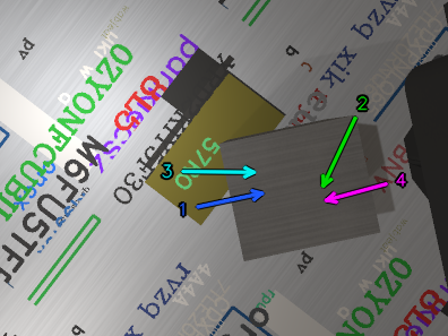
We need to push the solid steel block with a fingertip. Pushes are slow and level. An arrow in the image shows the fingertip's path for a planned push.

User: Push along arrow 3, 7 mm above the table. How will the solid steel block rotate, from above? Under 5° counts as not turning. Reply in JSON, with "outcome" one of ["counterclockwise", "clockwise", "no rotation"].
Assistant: {"outcome": "no rotation"}
